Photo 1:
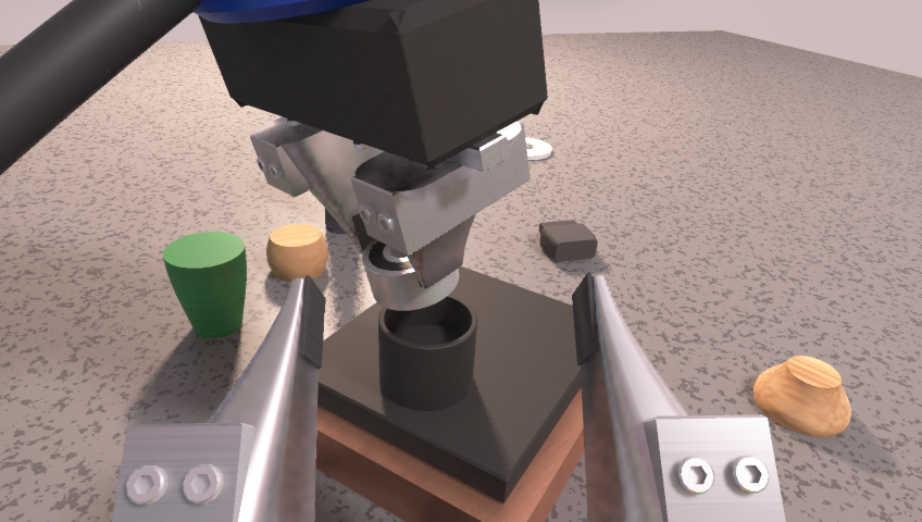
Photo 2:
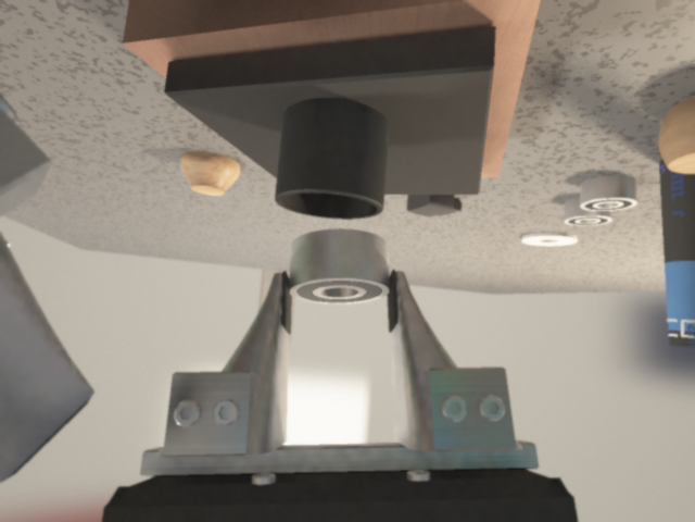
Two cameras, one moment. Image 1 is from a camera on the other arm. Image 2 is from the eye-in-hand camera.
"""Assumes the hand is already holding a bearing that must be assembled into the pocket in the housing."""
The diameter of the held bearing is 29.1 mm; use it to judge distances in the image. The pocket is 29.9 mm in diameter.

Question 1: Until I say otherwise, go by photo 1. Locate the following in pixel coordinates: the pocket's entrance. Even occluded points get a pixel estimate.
(428, 317)
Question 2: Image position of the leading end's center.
(415, 282)
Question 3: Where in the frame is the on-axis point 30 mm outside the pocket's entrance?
(430, 238)
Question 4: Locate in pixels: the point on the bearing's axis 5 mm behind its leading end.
(412, 270)
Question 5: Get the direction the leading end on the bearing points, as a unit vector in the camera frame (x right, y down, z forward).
[0.17, 0.82, 0.55]
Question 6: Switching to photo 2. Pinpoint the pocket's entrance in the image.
(329, 207)
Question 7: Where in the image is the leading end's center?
(339, 248)
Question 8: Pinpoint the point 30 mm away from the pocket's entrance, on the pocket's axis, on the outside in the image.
(320, 304)
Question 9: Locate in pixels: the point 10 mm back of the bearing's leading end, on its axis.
(339, 280)
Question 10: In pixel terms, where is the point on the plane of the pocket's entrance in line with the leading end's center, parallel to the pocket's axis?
(342, 206)
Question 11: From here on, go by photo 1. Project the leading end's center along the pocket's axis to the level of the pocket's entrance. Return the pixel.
(415, 314)
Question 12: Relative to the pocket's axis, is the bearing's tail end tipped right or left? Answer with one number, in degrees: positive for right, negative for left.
-12.9
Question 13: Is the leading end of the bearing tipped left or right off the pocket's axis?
right
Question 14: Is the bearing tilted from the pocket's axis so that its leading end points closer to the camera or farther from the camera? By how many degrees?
farther, 3.9°
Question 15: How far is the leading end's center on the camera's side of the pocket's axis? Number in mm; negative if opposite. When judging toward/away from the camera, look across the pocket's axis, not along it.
-2
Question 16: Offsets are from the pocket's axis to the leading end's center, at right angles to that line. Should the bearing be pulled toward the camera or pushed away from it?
pulled
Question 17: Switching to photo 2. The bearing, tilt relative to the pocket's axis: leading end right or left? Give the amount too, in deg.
left, 4.8°
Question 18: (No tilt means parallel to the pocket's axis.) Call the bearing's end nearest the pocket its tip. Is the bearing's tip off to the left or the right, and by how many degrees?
The left, 4.8°
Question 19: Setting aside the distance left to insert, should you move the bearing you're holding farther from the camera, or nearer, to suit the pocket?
Farther
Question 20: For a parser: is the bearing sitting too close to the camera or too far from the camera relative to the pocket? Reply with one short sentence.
It is too close to the camera.
